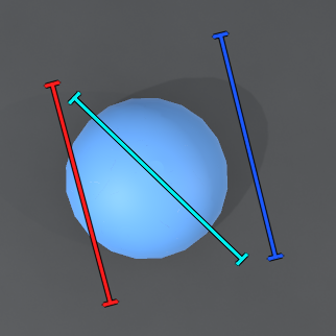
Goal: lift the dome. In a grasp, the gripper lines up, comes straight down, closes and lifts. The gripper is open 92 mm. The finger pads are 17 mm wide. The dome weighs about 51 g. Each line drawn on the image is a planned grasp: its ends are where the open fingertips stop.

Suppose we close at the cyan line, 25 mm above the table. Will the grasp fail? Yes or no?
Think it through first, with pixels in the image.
Open fingertips: (74, 98) and (241, 259)
Way in: clear.
The fingers overlap it by 10 mm from their tips.
They meet a corner or a slope.
That's too steep for friction to hold.
Answer: Yes
